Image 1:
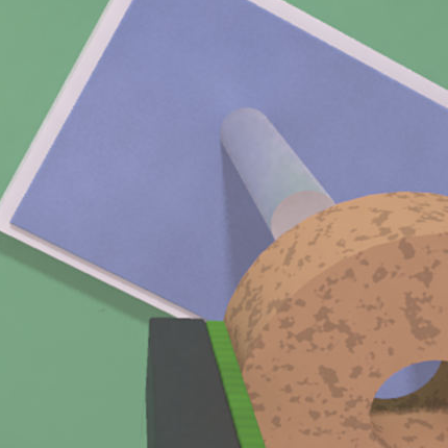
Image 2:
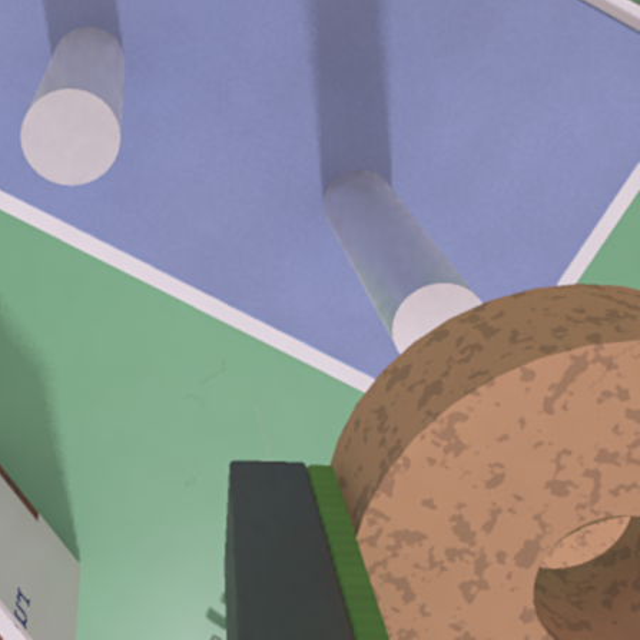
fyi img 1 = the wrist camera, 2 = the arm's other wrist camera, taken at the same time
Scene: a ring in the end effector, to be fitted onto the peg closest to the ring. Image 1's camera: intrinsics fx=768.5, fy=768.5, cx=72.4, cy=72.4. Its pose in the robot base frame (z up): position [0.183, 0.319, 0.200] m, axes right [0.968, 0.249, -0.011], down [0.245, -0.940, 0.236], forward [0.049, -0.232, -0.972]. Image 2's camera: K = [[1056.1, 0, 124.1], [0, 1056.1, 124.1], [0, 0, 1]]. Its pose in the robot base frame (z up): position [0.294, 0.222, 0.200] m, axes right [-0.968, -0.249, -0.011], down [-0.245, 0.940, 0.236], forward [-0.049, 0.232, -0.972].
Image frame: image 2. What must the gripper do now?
It's lined up and straight, so guide it straight on.

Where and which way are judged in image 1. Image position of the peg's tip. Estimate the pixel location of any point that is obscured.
(306,223)

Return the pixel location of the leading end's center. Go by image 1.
(389,352)

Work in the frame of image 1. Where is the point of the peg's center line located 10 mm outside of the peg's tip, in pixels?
(322,247)

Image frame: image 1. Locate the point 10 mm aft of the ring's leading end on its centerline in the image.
(421,400)

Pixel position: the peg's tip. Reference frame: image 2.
(440,327)

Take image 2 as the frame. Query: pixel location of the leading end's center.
(560,504)

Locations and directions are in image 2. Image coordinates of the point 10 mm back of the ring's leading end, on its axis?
(604,570)

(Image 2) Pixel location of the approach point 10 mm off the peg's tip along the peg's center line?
(462,361)

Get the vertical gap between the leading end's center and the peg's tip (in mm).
41.1 mm

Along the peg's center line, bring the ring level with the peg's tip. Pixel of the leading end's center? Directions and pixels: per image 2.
(442,327)

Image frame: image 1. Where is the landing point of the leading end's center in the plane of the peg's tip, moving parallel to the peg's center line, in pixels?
(304,223)

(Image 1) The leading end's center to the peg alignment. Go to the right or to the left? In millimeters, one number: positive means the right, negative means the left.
0.3
